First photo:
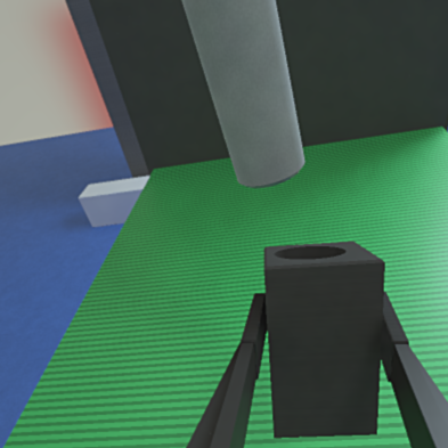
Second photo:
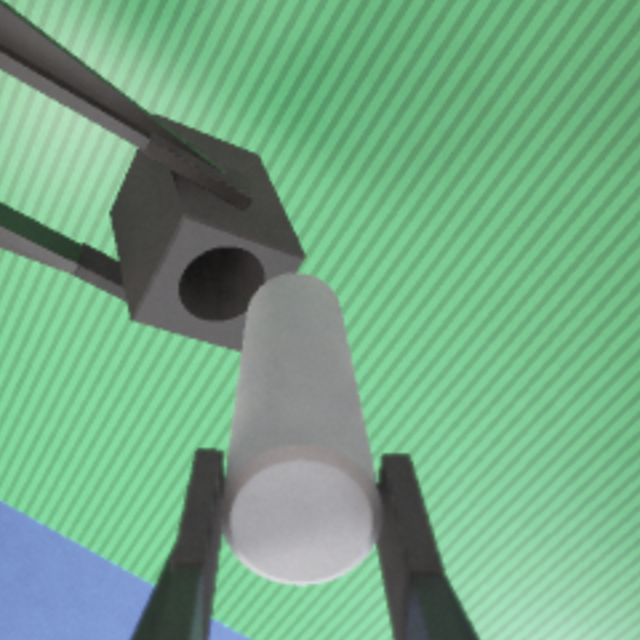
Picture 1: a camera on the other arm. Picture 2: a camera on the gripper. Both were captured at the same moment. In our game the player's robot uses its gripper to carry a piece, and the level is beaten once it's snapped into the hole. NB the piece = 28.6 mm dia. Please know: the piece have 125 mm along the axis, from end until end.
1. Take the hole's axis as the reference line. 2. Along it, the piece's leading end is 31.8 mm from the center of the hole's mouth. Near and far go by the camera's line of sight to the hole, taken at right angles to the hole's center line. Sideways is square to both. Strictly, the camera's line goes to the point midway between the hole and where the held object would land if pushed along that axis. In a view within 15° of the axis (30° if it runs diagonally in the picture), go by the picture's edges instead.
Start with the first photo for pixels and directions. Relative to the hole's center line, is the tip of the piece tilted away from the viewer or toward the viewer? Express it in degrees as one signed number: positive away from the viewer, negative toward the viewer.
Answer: 23
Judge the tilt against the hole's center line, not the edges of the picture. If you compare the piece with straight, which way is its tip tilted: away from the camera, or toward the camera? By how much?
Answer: Away from the camera, 23 degrees
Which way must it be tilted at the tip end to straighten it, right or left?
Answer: left
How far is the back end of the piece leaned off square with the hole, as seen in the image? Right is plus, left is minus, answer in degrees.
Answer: -10°
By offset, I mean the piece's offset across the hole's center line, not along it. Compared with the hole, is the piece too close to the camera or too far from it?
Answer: Too far
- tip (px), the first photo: (271, 174)
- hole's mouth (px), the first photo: (309, 252)
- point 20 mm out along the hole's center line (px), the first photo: (308, 202)
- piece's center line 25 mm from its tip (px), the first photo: (255, 110)
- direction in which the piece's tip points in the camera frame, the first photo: [0.27, 0.73, 0.63]
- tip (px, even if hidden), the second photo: (293, 318)
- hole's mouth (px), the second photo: (221, 285)
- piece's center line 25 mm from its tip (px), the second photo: (294, 343)
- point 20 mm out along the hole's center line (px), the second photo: (233, 321)
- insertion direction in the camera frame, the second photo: [-0.14, -0.72, 0.68]
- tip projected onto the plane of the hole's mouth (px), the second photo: (270, 260)
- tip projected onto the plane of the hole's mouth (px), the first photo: (275, 249)
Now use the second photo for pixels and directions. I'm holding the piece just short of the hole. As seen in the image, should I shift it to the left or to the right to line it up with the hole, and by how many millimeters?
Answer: To the left, 18 mm
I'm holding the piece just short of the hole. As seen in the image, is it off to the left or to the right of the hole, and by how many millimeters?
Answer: To the right, 18 mm
